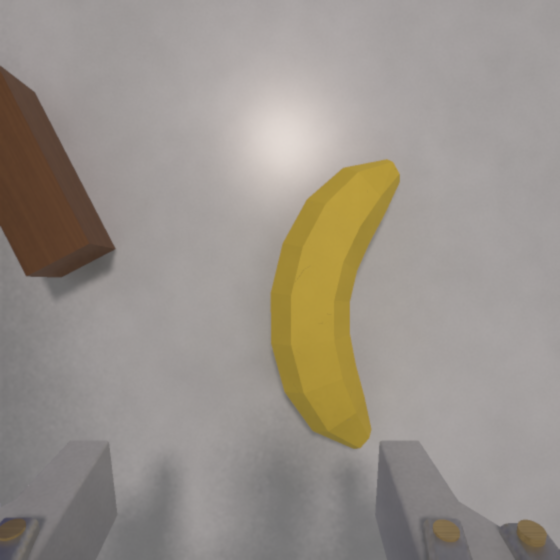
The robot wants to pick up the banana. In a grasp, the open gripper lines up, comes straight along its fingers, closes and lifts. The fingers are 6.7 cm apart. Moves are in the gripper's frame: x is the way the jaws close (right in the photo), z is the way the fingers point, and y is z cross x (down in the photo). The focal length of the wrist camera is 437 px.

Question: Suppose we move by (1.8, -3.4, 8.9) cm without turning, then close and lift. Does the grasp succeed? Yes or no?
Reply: Yes

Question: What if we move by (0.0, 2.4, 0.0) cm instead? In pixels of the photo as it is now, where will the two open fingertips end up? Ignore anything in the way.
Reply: (122, 555) and (372, 556)

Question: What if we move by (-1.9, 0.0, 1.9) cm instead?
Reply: (75, 434) and (300, 434)

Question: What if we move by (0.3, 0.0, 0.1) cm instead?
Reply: (125, 477) and (386, 478)

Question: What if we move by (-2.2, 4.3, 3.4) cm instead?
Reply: (100, 517) and (289, 518)

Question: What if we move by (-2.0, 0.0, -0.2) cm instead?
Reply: (32, 485) and (300, 485)

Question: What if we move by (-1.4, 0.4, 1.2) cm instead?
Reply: (81, 461) and (318, 461)

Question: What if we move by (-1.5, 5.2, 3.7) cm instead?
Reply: (124, 531) and (307, 532)
